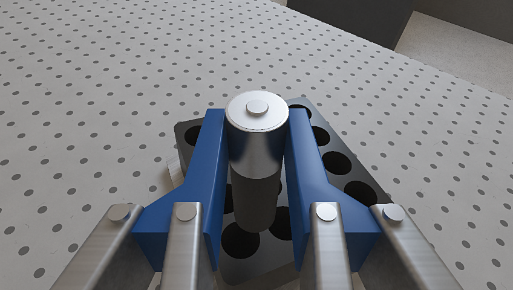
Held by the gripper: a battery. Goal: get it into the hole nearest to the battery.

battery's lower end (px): (254, 213)
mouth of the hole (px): (240, 239)
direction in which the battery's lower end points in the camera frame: [-0.02, 0.67, 0.74]
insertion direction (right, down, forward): [-0.09, 0.67, 0.74]
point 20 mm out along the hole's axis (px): (242, 223)
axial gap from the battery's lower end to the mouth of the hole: 25.9 mm
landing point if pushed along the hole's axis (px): (251, 235)
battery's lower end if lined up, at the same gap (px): (243, 217)
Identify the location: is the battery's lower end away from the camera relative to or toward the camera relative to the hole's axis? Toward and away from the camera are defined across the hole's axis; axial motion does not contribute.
away
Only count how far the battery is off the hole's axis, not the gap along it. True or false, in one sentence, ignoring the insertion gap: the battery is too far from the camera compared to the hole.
True, it is too far from the camera.
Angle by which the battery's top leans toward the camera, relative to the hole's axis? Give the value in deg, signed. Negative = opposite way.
1
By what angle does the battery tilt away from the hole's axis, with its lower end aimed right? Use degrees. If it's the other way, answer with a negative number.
4
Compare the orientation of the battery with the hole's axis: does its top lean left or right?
left
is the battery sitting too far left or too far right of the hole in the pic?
too far right
